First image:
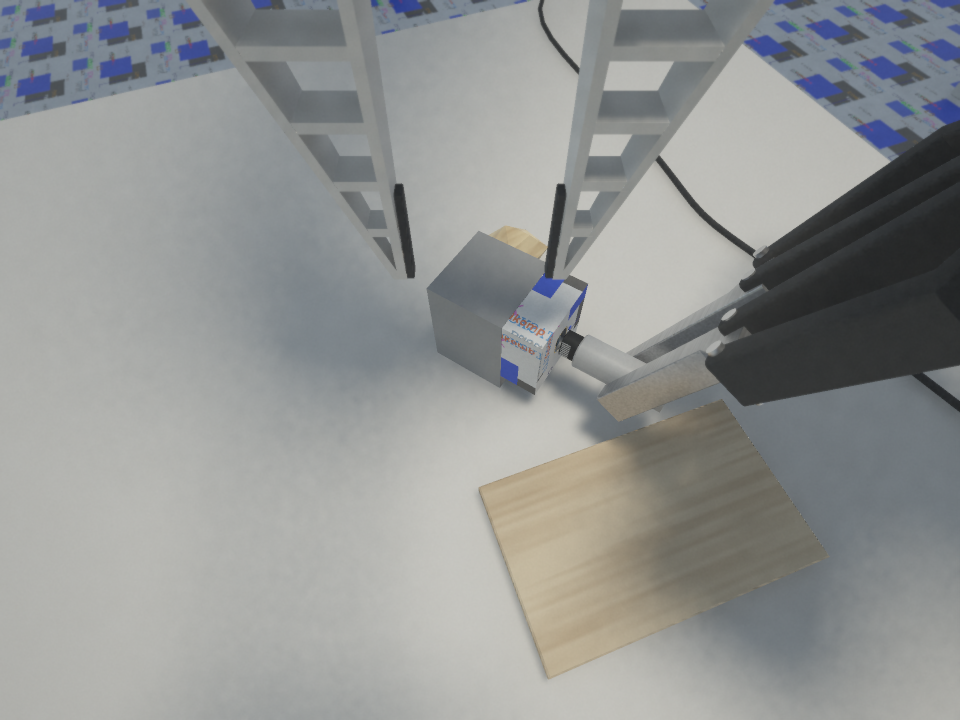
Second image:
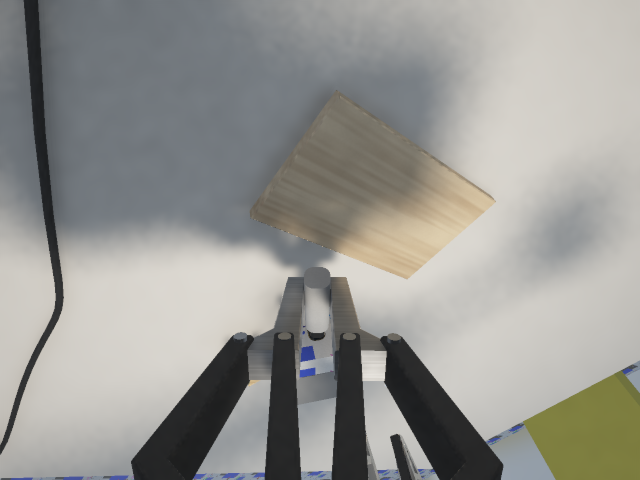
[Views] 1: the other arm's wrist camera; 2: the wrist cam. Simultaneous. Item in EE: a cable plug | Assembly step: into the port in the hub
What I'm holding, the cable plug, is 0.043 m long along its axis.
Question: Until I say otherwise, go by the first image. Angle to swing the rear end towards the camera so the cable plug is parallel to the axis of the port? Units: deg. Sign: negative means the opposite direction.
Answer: 0.0
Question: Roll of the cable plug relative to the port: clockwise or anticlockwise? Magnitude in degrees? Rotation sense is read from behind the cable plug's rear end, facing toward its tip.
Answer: 11.9° clockwise
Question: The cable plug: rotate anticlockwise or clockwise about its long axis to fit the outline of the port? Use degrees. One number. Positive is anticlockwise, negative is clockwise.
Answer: 11.9
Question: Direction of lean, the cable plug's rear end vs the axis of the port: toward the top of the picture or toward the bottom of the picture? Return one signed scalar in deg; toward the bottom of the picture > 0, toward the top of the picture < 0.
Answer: 0.0
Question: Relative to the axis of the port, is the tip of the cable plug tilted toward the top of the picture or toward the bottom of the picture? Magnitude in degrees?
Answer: 0.0°
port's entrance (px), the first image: (560, 340)
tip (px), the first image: (564, 341)
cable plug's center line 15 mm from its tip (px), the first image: (599, 360)
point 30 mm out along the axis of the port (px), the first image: (632, 377)
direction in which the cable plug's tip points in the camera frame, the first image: [-0.83, -0.47, 0.30]
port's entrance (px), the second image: (315, 330)
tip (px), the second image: (317, 329)
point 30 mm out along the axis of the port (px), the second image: (315, 295)
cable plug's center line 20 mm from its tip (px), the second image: (317, 307)
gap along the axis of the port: 1.6 mm
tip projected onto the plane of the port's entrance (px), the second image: (317, 331)
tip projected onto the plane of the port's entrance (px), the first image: (560, 339)
